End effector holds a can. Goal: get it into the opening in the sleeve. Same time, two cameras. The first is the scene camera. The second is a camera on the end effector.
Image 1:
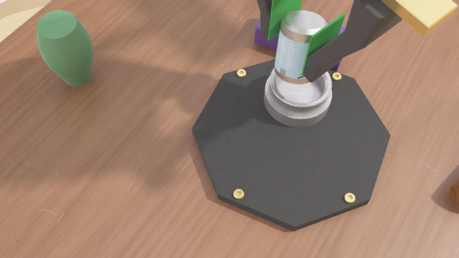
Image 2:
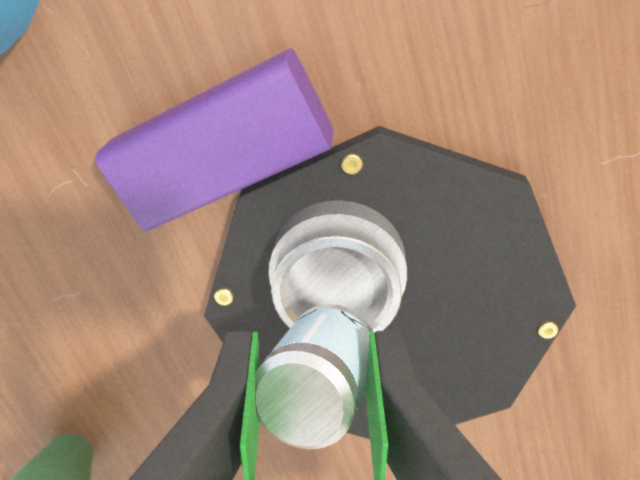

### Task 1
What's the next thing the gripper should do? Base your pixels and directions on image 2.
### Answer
Swing the can's tail end 12° right and 13° away from the camera, pivoting on its leading end. Move the can 8 mm towards the camera. Then slide it straight in.
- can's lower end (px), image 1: (295, 74)
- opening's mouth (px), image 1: (300, 80)
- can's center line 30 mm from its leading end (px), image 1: (303, 27)
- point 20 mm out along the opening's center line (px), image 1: (305, 59)
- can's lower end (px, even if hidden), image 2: (335, 343)
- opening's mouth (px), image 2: (336, 294)
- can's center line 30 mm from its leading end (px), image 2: (304, 395)
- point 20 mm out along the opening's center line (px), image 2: (333, 337)
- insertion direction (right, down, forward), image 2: [0.06, -0.48, 0.87]
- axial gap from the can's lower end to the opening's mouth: 13 mm
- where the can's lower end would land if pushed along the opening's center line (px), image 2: (337, 316)
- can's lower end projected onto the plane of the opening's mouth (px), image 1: (292, 87)
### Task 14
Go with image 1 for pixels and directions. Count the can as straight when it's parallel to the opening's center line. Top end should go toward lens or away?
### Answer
toward
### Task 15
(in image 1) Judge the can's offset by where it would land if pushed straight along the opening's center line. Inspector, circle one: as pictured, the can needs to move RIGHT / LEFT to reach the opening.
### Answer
Right
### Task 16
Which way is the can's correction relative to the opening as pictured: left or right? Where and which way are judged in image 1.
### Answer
Right
